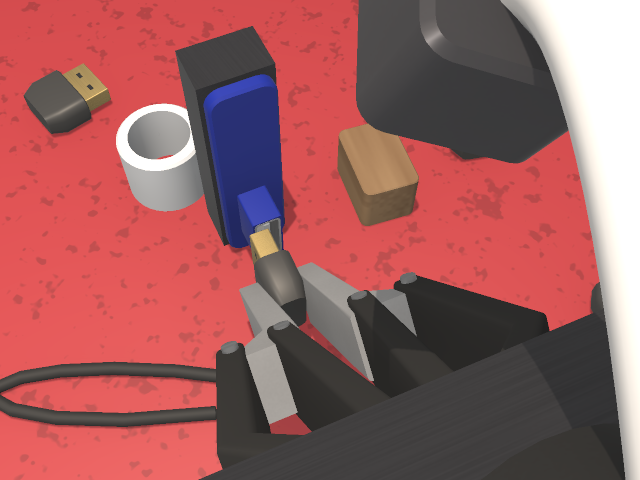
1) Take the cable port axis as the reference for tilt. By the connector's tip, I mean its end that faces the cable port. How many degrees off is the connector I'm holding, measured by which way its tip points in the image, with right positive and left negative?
2°
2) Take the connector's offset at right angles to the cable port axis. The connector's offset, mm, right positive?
-3.8 mm
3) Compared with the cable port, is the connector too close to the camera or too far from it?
Too far
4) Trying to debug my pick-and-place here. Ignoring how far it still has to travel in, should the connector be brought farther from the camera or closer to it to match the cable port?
Closer
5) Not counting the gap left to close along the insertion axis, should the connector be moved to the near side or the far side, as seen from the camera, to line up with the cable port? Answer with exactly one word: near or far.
near
